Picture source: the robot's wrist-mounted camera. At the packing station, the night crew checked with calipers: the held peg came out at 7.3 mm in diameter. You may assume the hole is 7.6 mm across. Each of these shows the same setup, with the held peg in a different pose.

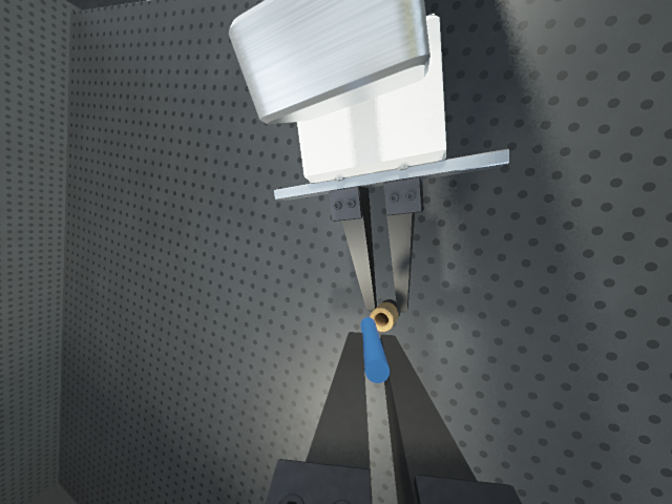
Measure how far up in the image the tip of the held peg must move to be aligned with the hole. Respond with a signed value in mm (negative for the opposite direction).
-2.0

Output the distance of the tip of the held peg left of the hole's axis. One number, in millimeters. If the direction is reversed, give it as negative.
2.3
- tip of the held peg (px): [368, 324]
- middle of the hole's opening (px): [381, 319]

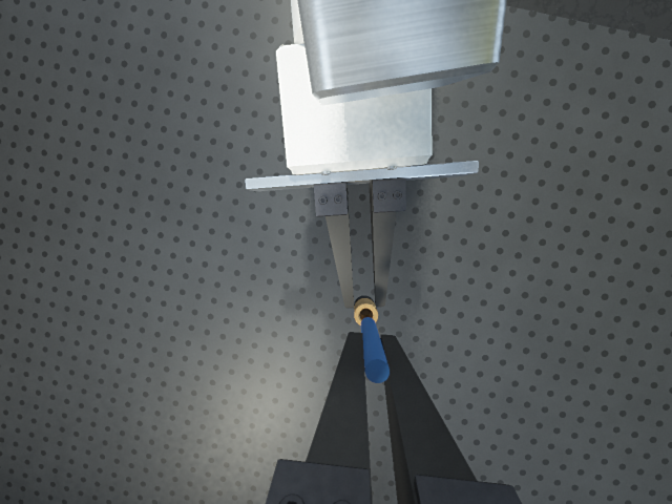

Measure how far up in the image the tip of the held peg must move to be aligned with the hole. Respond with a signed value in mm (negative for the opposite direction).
0.0

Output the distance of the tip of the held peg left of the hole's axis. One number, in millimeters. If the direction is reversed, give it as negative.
0.0

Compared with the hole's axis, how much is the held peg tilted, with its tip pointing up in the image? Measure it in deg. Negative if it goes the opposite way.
0
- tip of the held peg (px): [368, 324]
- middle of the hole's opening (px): [366, 315]

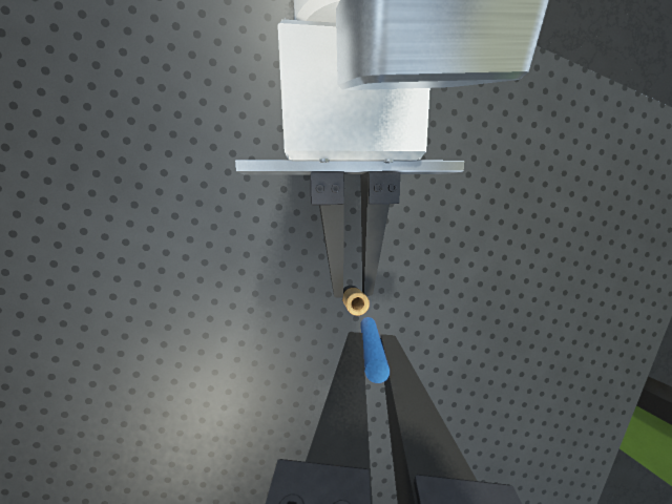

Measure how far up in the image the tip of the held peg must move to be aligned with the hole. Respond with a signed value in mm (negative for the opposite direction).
4.7

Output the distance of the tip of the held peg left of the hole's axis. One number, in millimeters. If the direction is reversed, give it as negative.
-0.5

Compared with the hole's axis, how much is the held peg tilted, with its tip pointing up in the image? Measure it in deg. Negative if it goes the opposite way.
-2
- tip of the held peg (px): [368, 324]
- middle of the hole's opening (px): [358, 304]

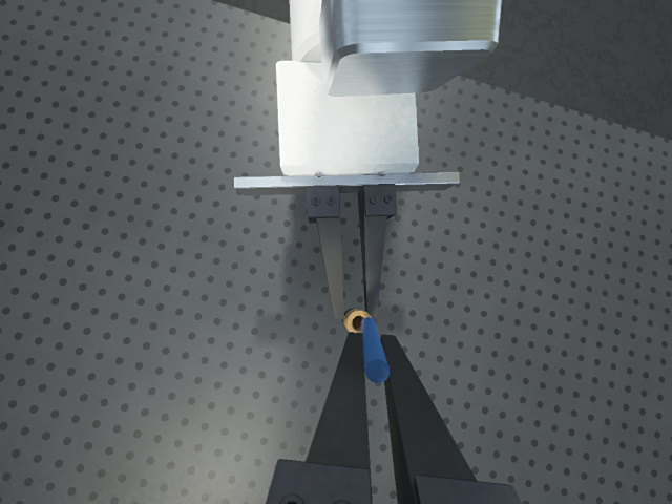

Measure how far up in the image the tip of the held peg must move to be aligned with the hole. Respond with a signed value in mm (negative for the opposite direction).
0.2

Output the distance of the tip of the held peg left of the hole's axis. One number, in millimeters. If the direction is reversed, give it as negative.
-3.0

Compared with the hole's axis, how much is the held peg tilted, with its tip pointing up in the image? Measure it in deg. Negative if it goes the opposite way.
11
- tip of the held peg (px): [368, 324]
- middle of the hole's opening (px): [359, 323]
